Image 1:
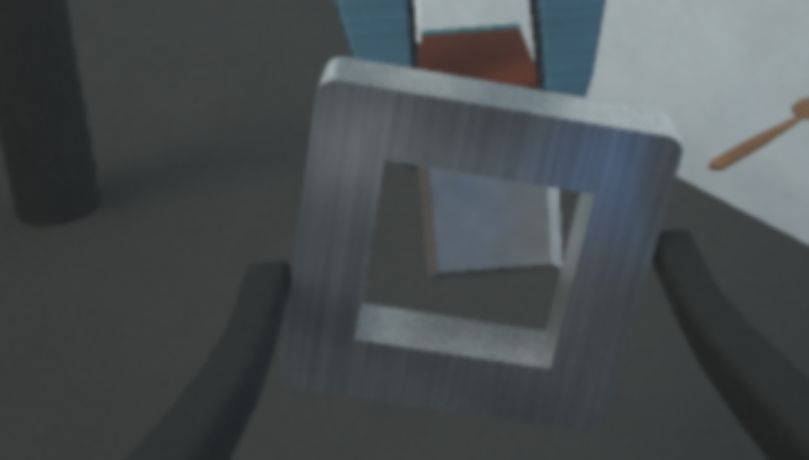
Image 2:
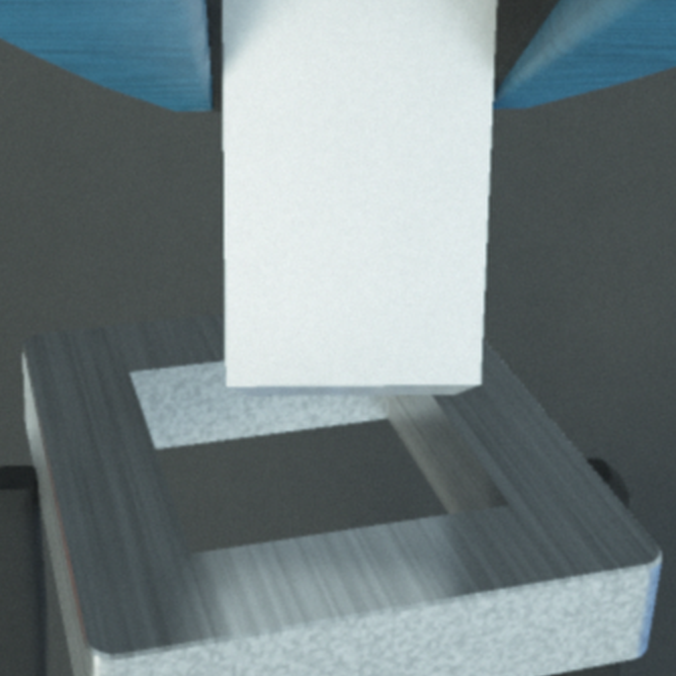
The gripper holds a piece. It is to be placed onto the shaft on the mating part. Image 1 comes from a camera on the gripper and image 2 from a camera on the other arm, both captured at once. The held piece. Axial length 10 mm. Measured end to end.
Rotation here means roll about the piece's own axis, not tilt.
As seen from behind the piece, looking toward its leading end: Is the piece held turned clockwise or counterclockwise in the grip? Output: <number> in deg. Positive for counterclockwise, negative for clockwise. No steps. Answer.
-14

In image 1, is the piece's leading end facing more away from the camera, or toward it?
away
